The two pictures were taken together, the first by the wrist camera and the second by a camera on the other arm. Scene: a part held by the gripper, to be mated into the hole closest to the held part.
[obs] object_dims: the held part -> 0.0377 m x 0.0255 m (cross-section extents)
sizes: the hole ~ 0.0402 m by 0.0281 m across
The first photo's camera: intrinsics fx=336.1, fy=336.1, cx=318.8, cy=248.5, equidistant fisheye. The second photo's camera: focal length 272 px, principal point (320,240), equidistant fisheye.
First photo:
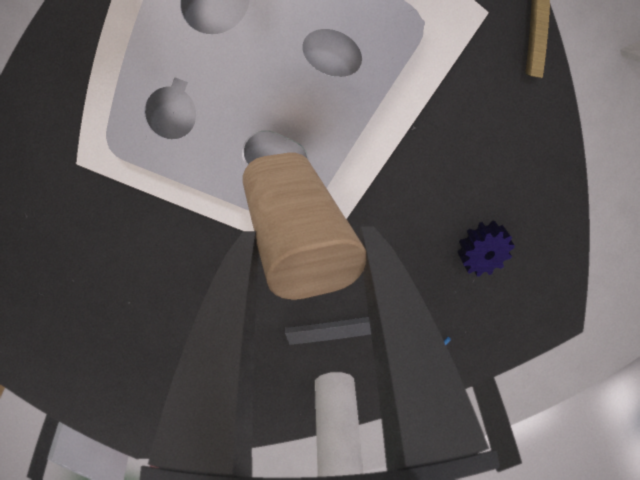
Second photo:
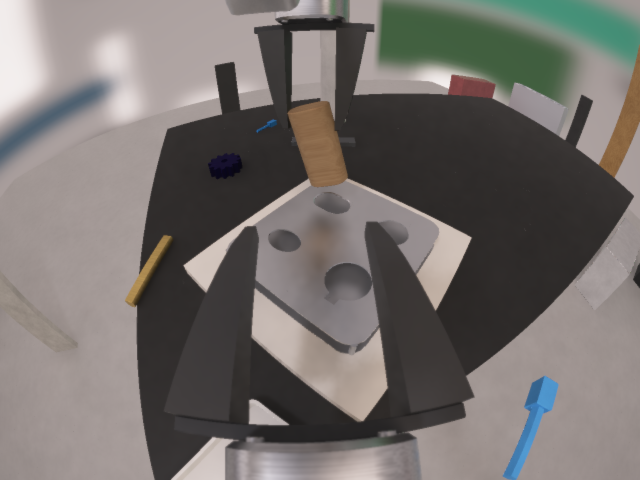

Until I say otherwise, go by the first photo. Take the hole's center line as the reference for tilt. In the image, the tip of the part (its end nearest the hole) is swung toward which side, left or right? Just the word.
left
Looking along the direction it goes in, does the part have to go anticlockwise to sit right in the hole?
No
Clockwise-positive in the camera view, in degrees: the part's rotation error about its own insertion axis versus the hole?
-29°
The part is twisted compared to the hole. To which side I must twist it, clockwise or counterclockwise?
Clockwise
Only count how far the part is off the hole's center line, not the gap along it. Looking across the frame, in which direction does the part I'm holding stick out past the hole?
To the right.
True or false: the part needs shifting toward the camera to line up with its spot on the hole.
False
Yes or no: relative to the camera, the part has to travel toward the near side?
No
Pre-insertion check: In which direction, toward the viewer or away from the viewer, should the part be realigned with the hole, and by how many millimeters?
Away from the viewer, 2.8 mm
